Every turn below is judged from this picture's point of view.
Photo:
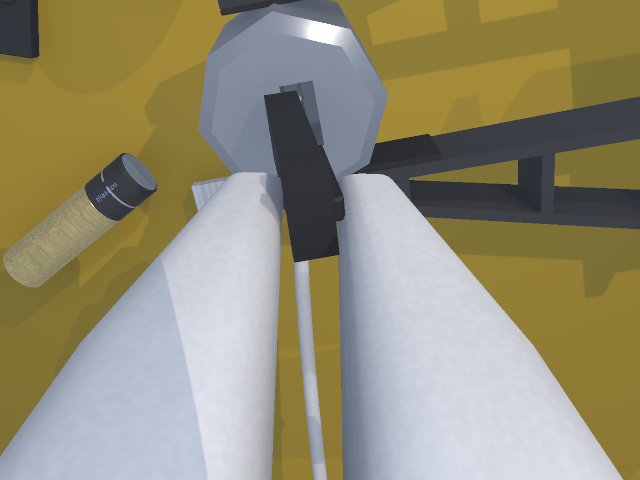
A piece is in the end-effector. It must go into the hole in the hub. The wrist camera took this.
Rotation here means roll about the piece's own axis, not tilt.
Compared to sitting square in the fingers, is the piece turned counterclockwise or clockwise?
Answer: Counterclockwise

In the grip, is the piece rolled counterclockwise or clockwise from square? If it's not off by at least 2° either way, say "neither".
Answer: Counterclockwise
